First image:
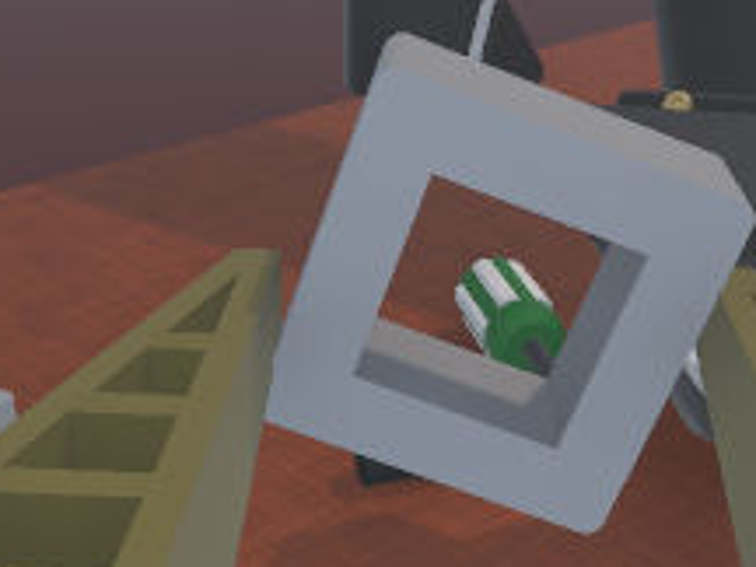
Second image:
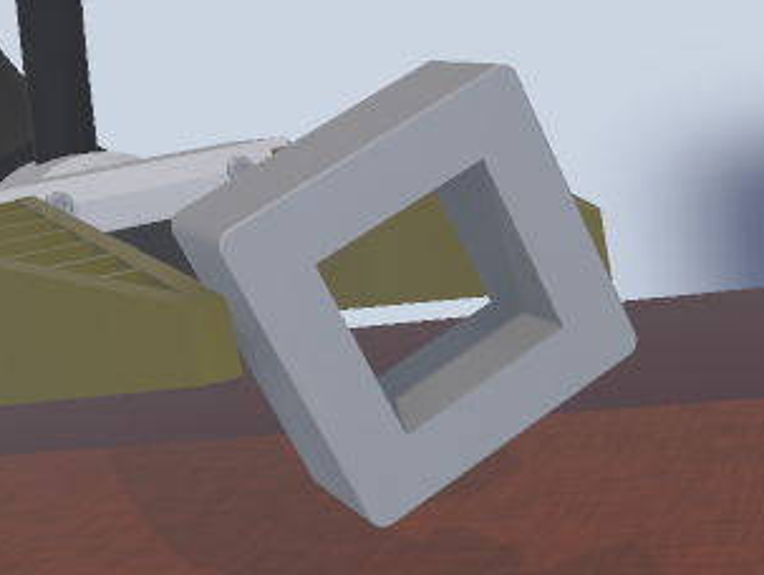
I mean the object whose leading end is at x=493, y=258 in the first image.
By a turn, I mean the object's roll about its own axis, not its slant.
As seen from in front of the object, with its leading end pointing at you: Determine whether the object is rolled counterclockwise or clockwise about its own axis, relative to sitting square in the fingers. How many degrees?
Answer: 19° counterclockwise
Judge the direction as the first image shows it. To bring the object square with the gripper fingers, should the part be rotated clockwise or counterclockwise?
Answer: counterclockwise
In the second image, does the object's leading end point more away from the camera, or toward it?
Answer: toward
